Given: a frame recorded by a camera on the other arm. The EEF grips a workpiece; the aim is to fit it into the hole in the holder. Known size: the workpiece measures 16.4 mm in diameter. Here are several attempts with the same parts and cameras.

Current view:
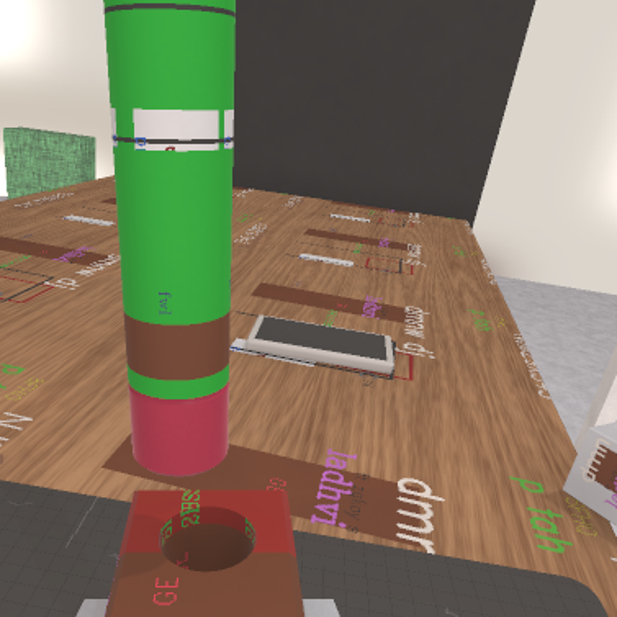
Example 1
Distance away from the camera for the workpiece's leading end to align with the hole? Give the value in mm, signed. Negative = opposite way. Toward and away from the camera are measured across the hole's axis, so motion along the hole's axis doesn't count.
-1.6
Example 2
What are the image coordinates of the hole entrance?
(207, 536)
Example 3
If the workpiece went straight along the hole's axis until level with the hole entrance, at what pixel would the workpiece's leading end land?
(184, 532)
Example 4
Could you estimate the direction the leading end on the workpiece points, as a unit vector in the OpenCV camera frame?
[-0.02, 0.90, 0.44]

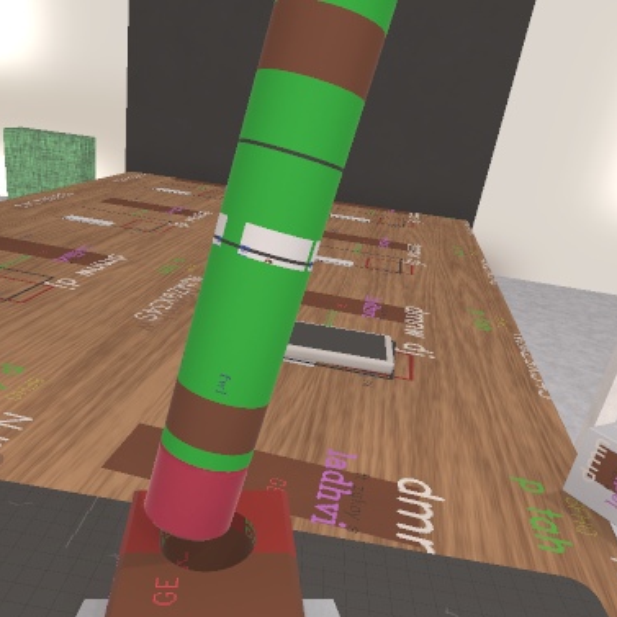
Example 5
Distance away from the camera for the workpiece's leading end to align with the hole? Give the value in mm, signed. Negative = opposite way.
-2.4
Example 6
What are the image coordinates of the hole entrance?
(207, 536)
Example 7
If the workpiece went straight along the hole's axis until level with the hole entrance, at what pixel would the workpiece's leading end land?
(186, 529)
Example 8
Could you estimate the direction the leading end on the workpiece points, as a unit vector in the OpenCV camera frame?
[-0.27, 0.91, 0.32]

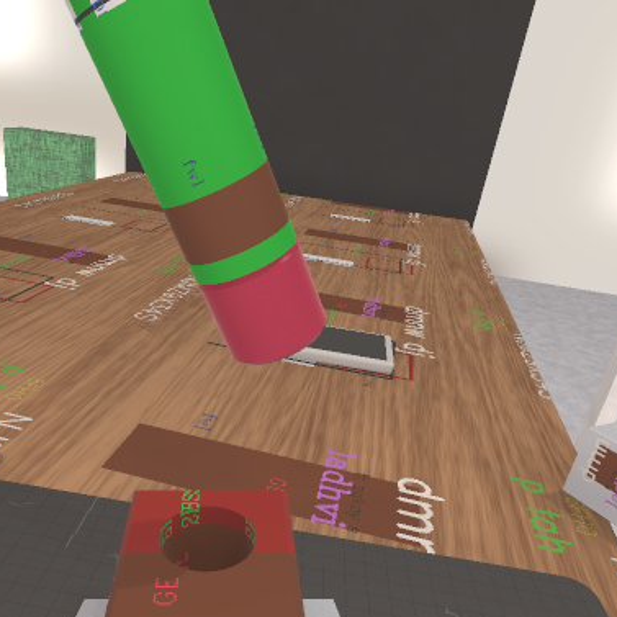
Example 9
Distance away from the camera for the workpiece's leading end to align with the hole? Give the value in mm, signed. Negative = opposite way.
-3.6
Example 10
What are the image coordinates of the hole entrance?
(207, 536)
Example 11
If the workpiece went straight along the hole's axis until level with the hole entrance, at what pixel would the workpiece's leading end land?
(272, 525)
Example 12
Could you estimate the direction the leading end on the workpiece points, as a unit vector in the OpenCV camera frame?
[0.39, 0.81, 0.44]

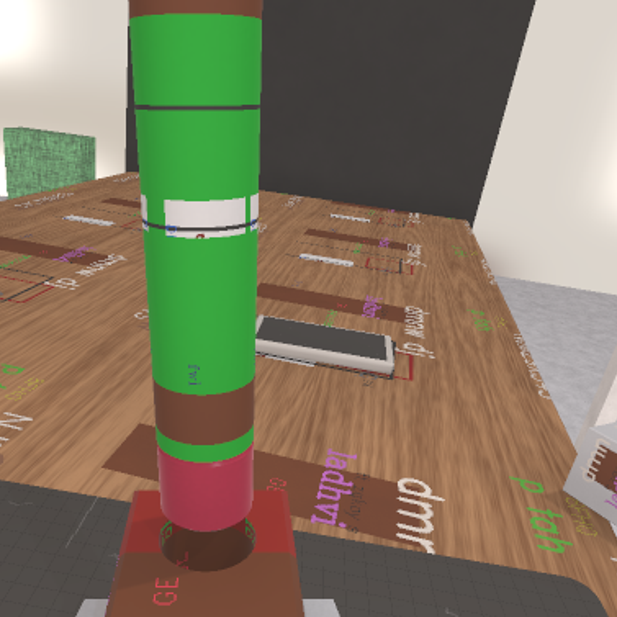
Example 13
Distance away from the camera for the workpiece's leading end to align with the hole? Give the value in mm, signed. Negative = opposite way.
-0.2
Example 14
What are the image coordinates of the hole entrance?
(207, 536)
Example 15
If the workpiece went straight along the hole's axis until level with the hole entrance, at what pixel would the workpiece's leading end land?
(207, 535)
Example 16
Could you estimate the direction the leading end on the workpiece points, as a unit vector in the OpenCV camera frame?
[0.00, 0.89, 0.45]

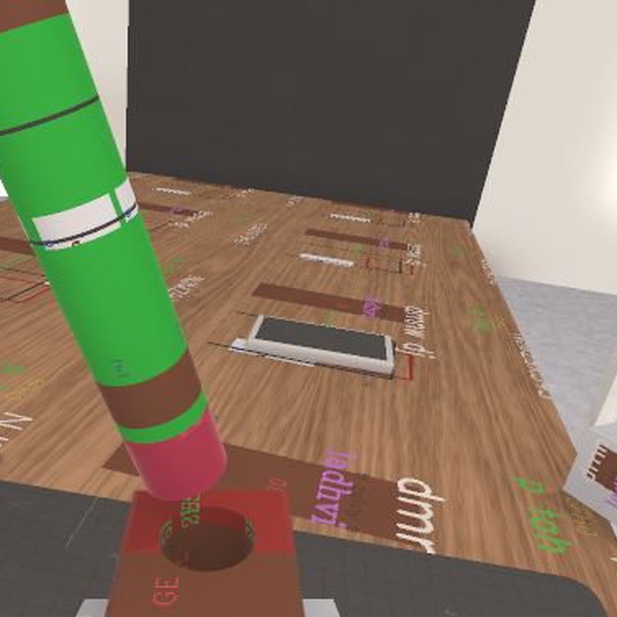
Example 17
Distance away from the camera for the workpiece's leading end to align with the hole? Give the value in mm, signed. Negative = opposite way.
-8.3
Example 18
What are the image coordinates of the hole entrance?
(207, 536)
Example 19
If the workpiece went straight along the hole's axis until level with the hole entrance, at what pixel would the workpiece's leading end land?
(188, 509)
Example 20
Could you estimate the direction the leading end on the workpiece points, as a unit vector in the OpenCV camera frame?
[0.26, 0.80, 0.54]

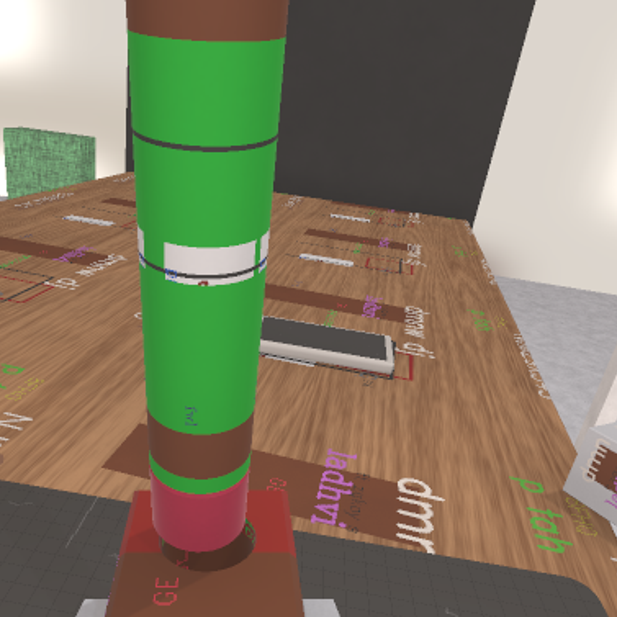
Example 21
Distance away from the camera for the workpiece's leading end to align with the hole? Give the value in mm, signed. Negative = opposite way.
2.0
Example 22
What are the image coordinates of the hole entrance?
(207, 536)
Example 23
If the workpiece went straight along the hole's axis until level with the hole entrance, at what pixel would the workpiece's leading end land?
(199, 544)
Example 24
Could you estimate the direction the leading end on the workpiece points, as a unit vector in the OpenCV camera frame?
[-0.04, 0.80, 0.60]

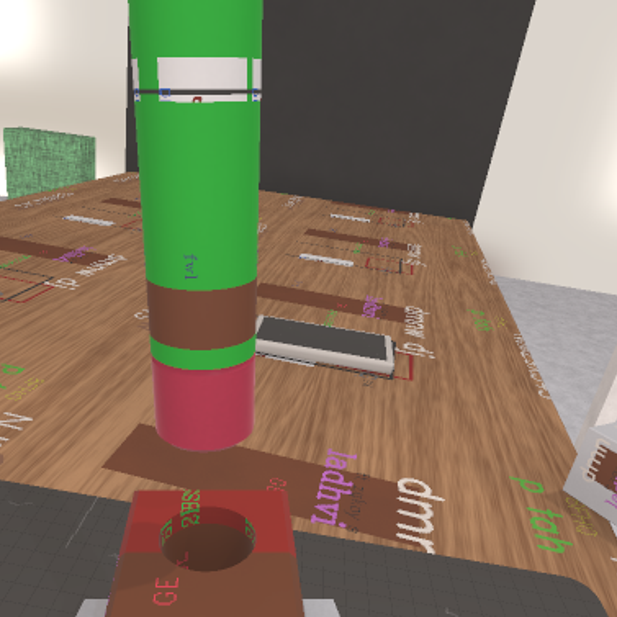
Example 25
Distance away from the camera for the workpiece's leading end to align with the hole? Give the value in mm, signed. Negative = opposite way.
0.0
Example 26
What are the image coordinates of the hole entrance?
(207, 536)
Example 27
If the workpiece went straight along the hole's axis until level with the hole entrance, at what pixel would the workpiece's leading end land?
(207, 536)
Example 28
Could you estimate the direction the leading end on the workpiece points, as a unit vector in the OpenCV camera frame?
[0.00, 0.89, 0.45]

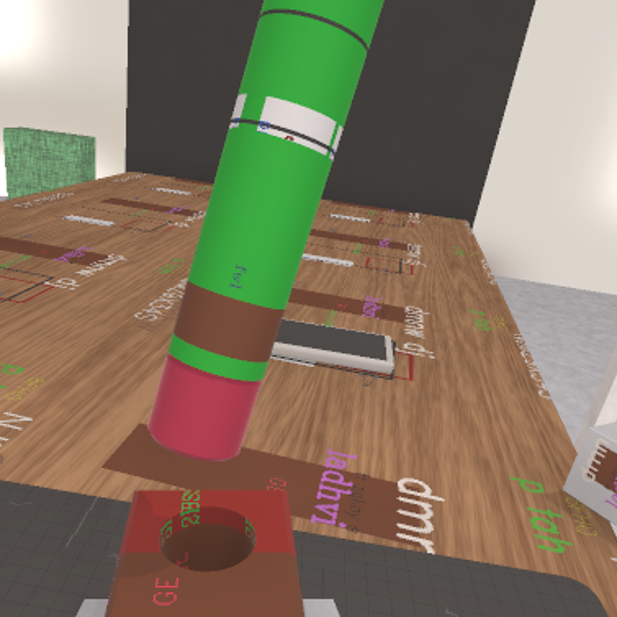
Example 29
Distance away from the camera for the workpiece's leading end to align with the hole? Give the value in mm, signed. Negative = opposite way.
-1.5
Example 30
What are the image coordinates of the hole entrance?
(207, 536)
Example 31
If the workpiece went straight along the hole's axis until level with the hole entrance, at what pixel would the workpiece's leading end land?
(195, 532)
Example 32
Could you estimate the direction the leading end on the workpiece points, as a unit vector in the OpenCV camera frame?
[-0.28, 0.92, 0.25]
